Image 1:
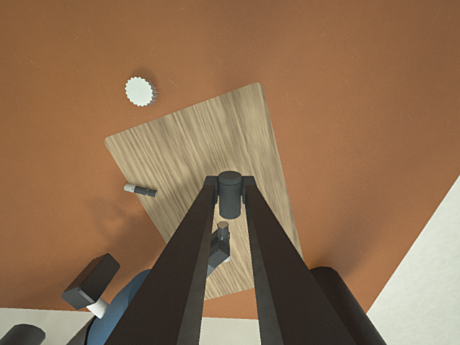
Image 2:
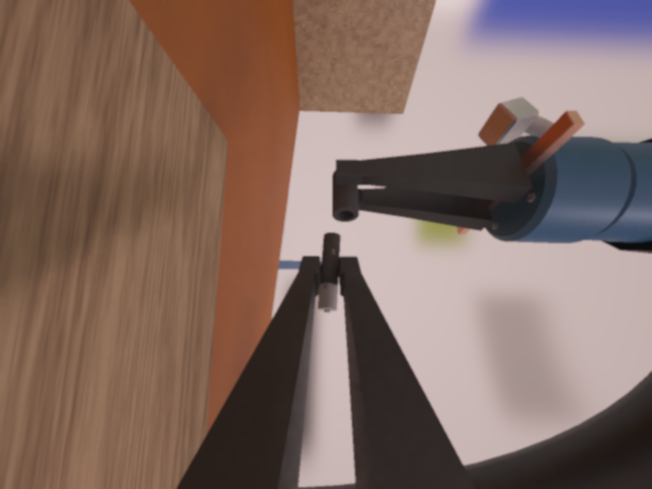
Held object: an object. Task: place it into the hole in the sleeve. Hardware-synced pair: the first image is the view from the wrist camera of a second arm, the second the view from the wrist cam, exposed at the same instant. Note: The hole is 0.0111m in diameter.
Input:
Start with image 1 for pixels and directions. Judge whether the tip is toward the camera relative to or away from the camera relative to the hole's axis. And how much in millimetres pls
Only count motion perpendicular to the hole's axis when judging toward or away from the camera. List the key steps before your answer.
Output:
Image 1: tip at (222, 224), hole at (229, 213)
Image 2: tip at (332, 235), hole at (345, 215)
Let g be the gap along the axis, d the offset away from image 1's camera, and s the offset to the right in image 1
s ≈ -6.4 mm
In image 1 it looks 10.1 mm out along the axis: 0.82 g - 0.58 d - 0.02 s = 10.1
In image 2 it looks -8.3 mm across the axis (right is positive): -0.99 d - 0.1 s = -8.3
Solving: g = 18.5 mm, d = 9.0 mm
So: 9.0 mm away
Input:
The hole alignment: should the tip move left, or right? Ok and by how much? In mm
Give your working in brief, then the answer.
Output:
Tip at (222, 224), hole at (229, 213)
Gap along the axis ≈ 18.6 mm
Pushed straight in, it lands at (222, 207)
Its miss has a component of 7.5 px left
Scale that way ≈ 1.17 px/mm
Offset = 7.5 / 1.17 = 6.4 mm
So: 6.4 mm right
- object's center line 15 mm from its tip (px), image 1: (223, 236)
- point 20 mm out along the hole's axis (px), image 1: (229, 232)
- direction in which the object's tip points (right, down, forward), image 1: [-0.05, -0.91, -0.41]
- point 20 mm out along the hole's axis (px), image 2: (346, 242)
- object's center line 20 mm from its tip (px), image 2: (330, 267)
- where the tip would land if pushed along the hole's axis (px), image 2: (332, 209)
